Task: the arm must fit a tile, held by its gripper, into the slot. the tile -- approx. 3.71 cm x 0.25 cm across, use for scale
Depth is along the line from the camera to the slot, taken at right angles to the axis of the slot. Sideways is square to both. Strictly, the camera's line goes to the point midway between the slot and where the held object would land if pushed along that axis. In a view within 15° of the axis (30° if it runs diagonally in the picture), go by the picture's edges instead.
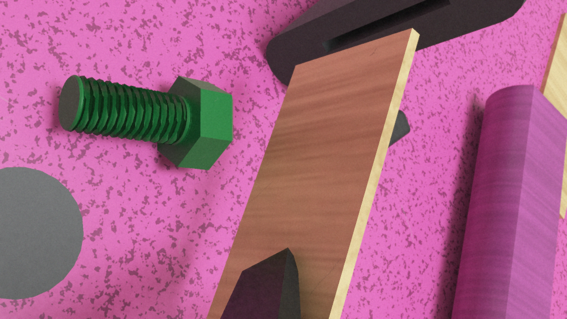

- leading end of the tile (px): (351, 50)
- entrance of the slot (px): (380, 25)
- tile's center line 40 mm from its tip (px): (299, 214)
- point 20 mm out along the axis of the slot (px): (337, 66)
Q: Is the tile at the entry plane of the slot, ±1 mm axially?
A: no
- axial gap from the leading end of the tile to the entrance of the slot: 12.1 mm
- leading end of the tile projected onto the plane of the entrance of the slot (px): (376, 26)
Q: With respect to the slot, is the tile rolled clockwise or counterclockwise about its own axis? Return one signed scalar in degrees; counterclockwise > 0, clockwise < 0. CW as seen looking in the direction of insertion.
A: 0
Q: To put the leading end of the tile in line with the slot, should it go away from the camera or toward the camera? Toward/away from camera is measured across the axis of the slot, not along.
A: toward
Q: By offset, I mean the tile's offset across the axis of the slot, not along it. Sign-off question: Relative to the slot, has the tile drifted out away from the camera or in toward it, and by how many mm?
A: Out away from the camera, 1.0 mm
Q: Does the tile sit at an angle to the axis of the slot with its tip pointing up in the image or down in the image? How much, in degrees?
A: up, 24°
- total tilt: 28°
